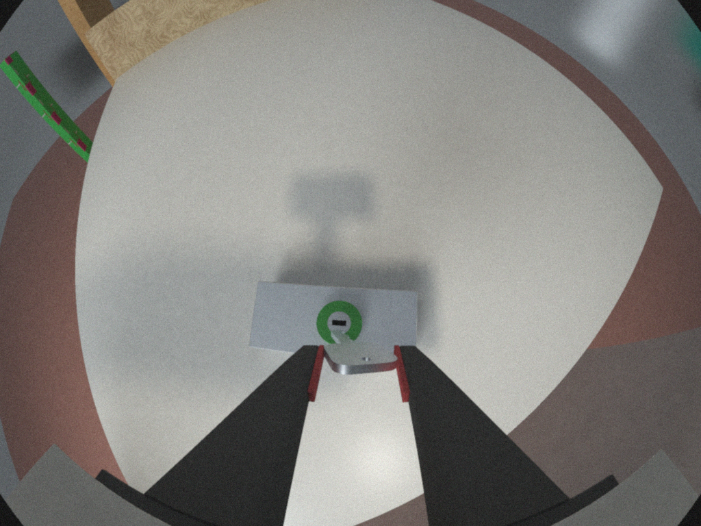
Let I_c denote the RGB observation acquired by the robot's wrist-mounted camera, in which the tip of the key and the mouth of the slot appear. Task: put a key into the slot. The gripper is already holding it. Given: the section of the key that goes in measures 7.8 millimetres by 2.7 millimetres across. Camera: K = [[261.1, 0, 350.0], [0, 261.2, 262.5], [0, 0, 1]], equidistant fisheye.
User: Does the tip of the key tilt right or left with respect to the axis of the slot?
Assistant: left
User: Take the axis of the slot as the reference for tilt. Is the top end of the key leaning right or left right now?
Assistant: Right
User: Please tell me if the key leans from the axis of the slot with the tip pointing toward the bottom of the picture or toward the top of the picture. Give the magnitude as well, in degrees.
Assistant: up, 19.2°
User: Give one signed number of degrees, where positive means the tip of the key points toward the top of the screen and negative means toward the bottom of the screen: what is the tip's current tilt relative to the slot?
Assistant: 19.2
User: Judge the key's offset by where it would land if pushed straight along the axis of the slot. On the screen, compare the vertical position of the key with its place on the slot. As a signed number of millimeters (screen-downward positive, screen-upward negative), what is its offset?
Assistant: +6.0 mm
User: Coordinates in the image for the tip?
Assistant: [336, 332]
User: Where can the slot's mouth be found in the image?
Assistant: [339, 322]
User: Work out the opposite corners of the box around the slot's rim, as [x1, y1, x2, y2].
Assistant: [331, 319, 346, 326]
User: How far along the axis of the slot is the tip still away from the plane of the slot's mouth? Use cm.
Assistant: Can't tell exactly when looking along the axis: roughly 0.00 to 1.60 cm. A look from the side would help.
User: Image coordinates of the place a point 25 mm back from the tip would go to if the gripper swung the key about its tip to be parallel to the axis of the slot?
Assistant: [331, 327]
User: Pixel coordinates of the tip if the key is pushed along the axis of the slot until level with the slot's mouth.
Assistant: [337, 333]
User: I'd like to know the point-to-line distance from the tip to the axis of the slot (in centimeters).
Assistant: 0.61 cm
